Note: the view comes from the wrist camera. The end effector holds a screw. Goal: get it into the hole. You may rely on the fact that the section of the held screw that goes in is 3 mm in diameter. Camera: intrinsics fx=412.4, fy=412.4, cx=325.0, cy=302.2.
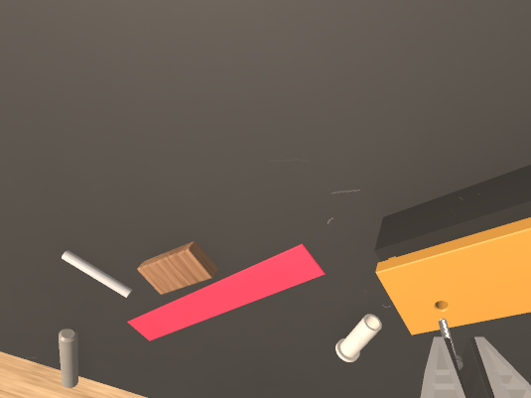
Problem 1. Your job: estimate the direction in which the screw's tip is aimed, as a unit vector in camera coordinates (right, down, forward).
[0.01, -0.69, 0.72]
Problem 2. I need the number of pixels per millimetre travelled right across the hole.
2.8
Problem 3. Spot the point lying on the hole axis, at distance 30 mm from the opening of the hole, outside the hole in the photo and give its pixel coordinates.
(437,370)
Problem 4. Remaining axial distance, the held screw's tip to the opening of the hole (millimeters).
7.1 mm
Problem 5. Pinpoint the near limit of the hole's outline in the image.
(441,301)
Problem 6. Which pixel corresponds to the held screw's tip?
(442,321)
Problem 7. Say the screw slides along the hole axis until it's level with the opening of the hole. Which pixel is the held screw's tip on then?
(443,307)
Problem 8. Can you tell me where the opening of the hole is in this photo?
(441,306)
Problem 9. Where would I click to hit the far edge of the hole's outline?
(441,310)
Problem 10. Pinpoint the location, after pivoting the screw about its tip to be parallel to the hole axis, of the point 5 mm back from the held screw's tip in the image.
(441,331)
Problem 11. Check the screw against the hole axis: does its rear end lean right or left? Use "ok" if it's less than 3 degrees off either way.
right
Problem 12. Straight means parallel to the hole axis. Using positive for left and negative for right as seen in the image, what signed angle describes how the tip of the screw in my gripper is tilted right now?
13.2°
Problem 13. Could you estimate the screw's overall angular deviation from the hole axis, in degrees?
13.4
